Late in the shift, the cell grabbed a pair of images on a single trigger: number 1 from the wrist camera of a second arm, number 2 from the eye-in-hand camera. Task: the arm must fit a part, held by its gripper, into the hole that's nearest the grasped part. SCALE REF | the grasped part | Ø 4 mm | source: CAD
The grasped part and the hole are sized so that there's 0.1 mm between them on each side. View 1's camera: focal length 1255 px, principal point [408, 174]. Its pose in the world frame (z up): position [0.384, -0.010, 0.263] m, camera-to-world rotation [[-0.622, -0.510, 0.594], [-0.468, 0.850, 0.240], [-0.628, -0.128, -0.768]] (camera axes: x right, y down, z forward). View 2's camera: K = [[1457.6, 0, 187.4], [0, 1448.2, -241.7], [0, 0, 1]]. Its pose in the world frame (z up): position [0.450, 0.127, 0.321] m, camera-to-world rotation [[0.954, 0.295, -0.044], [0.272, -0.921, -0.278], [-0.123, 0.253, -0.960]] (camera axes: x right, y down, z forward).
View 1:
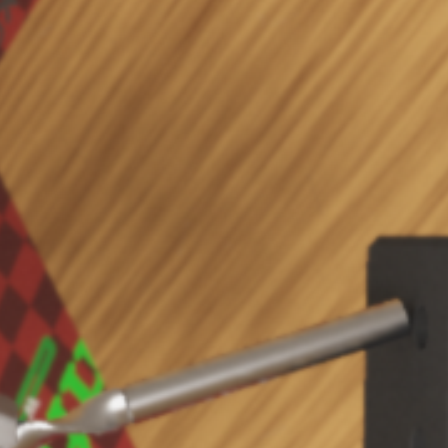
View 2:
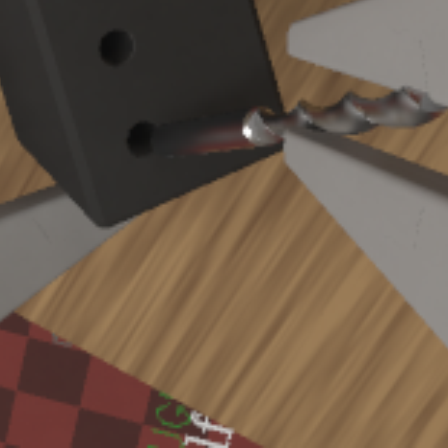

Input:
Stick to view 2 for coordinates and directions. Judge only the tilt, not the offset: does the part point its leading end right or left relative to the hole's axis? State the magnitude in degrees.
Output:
1 deg left

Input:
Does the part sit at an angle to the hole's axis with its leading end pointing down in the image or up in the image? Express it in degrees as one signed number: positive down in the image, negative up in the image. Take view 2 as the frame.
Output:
19

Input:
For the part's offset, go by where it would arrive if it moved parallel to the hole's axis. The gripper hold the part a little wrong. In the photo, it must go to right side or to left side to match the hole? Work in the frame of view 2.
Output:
Left side

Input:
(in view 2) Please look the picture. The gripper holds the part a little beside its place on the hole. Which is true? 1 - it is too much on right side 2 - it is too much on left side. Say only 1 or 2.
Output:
1
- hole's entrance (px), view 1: [420, 327]
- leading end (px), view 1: [406, 315]
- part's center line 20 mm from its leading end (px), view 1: [217, 376]
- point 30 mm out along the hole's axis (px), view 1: [118, 328]
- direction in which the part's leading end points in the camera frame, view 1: [0.93, -0.27, 0.24]
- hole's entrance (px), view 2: [144, 139]
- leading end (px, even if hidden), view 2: [165, 140]
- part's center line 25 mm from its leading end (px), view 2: [246, 128]
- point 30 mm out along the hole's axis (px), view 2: [243, 220]
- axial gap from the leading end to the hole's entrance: 1 mm
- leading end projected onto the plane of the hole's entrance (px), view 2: [163, 139]
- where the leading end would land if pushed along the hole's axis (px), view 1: [412, 315]
